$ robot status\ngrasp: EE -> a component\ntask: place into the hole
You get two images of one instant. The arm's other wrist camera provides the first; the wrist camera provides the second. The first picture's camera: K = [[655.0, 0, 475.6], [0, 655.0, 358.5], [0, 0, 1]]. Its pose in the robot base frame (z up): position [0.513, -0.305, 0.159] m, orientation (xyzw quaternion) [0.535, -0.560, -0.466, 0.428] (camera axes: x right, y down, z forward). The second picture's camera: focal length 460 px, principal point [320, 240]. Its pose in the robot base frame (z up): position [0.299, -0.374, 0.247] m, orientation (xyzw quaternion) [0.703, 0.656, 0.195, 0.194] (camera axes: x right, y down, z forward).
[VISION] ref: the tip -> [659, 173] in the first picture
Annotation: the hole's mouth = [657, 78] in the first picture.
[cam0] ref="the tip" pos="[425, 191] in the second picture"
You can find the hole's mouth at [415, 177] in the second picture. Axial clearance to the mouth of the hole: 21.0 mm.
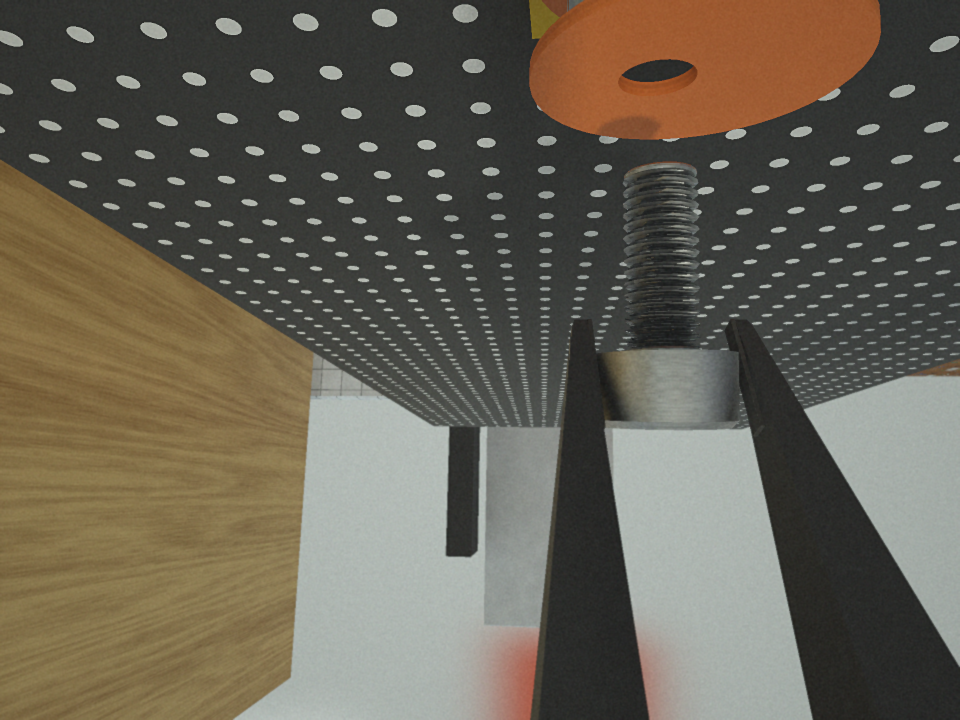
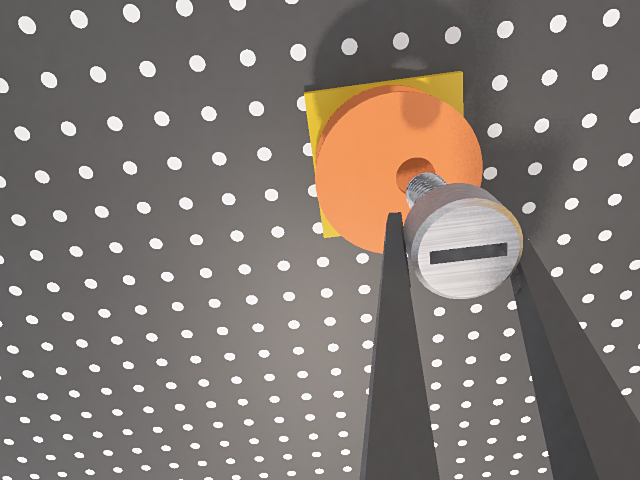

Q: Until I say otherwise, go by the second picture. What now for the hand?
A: It's lined up and straight, so guide it straight in.
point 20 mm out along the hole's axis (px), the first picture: [658, 168]
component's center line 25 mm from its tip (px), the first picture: [661, 287]
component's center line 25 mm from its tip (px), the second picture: [441, 214]
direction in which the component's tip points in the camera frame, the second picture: [0.00, -0.40, 0.92]
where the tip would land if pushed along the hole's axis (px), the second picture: [415, 176]
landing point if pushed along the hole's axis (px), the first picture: [658, 79]
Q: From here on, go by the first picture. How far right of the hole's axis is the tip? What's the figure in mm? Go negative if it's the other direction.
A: 0
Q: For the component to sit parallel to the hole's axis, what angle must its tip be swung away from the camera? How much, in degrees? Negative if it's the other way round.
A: 0
